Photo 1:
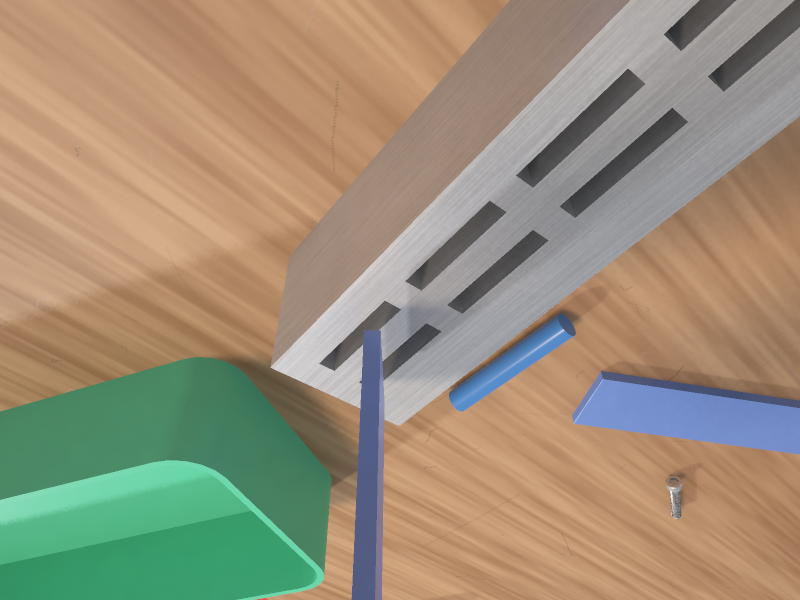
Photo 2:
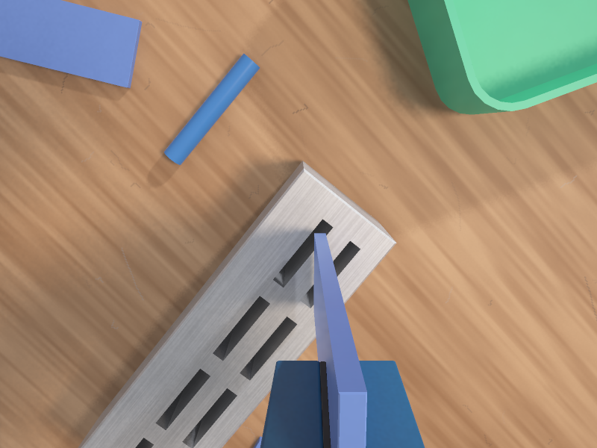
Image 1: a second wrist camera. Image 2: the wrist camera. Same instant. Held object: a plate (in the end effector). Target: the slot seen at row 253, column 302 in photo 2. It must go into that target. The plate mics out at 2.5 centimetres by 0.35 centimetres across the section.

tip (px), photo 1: (374, 368)
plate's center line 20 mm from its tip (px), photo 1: (372, 445)
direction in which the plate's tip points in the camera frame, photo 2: [0.00, -0.18, 0.98]
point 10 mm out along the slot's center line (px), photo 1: (398, 391)
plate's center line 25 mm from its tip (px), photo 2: (323, 297)
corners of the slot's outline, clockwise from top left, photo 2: (322, 218), (333, 227), (283, 287), (272, 279)
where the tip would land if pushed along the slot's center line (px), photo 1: (375, 346)
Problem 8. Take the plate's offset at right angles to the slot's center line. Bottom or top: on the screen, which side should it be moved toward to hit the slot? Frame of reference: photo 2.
top
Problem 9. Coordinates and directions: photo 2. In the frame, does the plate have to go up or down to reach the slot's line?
It has to go up in the frame.
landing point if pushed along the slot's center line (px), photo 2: (318, 266)
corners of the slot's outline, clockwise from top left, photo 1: (358, 382), (426, 323), (441, 331), (373, 389)
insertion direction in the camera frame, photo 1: [0.00, -0.69, 0.72]
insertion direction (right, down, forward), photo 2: [0.00, -0.18, 0.98]
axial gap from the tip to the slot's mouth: 6.8 mm
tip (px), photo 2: (319, 272)
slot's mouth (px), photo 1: (398, 357)
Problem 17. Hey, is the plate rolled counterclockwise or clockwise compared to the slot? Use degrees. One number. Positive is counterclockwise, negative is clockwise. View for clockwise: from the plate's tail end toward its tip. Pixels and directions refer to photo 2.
39
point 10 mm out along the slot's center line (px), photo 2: (303, 261)
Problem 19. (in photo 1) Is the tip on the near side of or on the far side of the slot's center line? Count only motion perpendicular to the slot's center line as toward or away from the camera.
near side
